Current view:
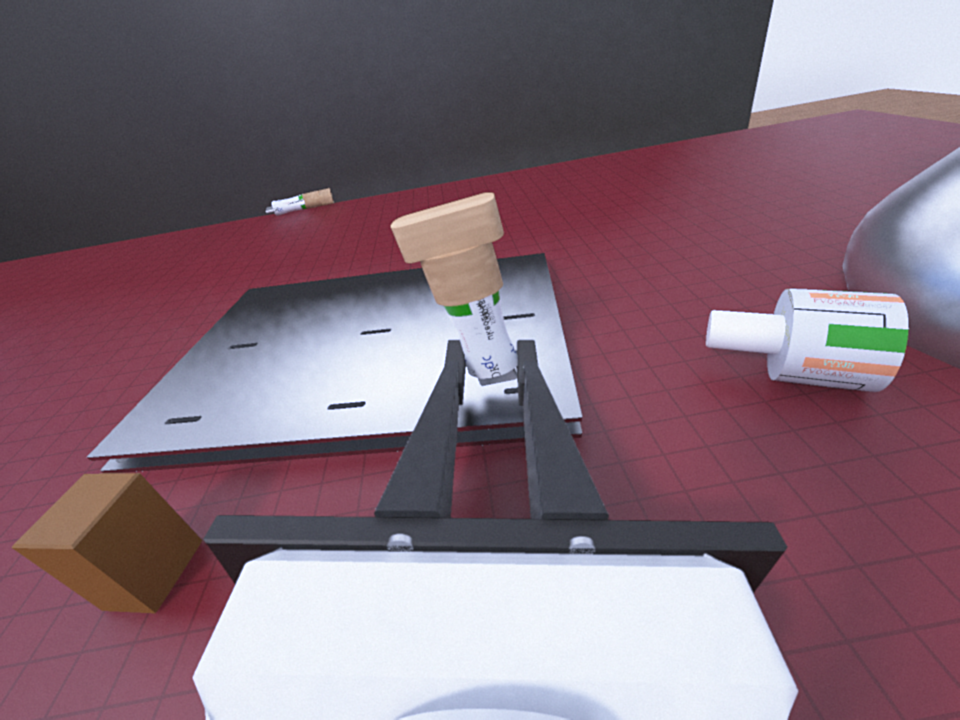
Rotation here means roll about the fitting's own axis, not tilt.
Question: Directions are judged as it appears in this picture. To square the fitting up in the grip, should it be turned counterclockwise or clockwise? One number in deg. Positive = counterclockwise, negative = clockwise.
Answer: 0
